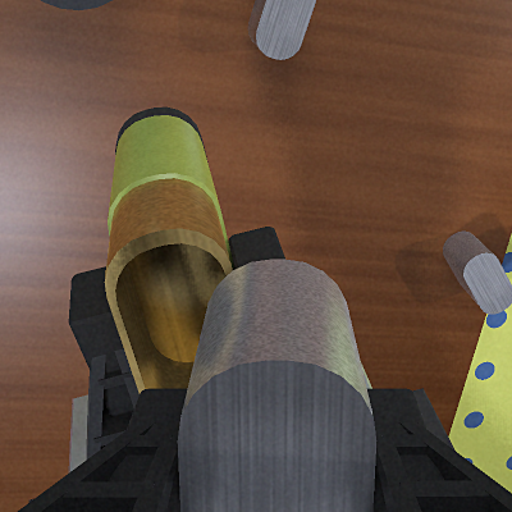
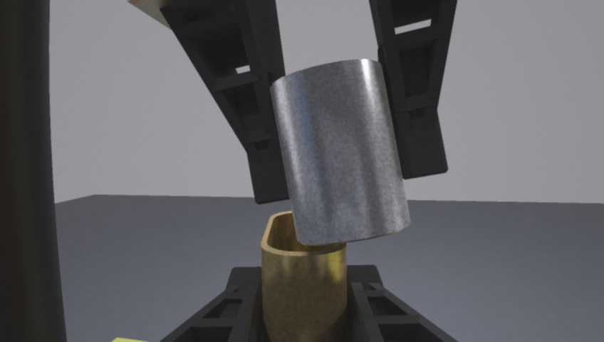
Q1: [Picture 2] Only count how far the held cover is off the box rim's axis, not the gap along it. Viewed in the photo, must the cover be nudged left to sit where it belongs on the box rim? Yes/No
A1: Yes
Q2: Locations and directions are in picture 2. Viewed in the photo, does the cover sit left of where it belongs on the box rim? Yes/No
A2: No
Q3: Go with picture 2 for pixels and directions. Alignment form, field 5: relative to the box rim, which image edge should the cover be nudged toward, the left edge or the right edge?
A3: Left edge
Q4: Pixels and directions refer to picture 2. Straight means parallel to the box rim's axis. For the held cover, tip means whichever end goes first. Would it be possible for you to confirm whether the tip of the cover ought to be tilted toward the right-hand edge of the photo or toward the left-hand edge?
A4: It ought to be tilted toward the left-hand edge.
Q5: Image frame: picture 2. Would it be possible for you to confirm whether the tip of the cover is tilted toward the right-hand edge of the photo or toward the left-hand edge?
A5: It is tilted toward the right-hand edge.
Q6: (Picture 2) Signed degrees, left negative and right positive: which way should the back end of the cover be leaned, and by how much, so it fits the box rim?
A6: +10°
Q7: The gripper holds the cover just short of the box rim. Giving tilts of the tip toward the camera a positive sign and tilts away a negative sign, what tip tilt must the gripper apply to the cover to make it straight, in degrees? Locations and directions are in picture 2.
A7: -7°
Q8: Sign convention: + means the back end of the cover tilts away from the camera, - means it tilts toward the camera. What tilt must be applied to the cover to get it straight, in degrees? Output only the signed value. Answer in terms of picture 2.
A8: -7
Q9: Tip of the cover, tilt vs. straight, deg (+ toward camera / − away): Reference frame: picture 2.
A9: 7°
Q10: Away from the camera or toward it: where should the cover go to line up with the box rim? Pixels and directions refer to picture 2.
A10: Away from it
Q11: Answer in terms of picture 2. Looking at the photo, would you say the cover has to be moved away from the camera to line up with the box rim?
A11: Yes
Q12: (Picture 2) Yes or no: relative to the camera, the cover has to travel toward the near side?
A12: No
